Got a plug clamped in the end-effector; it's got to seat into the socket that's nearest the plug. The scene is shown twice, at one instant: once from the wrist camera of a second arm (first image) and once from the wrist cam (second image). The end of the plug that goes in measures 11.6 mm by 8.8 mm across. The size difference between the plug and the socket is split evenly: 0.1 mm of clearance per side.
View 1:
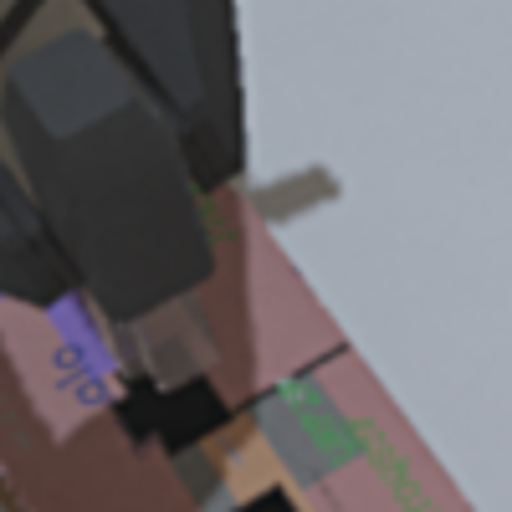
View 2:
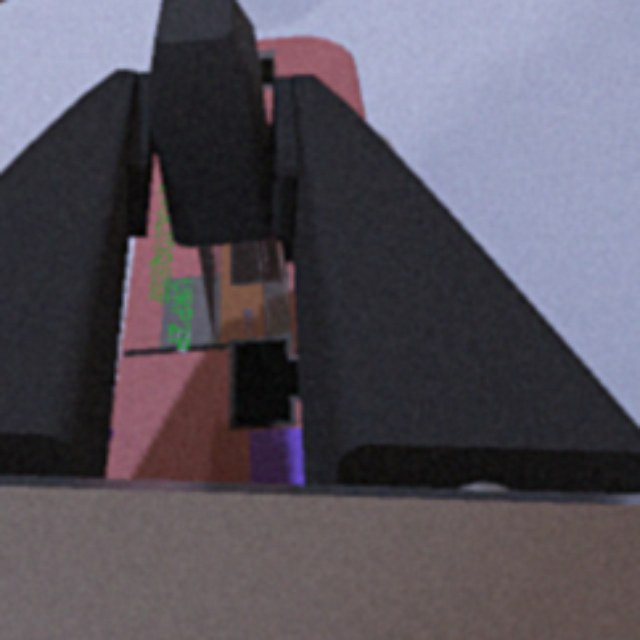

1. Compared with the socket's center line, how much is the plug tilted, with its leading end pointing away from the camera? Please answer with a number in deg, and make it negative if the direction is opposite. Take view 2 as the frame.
0
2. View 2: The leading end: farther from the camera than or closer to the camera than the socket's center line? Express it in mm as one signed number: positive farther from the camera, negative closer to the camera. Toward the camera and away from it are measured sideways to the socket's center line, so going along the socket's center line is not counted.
+1.5
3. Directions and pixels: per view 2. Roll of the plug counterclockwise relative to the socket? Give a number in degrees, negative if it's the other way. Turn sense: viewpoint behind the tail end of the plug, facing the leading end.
0
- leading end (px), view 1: (165, 338)
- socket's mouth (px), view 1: (173, 395)
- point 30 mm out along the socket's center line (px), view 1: (102, 227)
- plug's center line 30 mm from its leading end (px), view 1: (96, 152)
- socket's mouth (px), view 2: (261, 380)
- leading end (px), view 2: (241, 300)
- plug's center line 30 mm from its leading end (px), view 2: (207, 90)
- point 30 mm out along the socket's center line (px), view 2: (235, 180)
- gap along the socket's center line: 11.4 mm
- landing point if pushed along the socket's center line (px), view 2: (251, 371)
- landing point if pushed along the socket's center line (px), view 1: (190, 398)
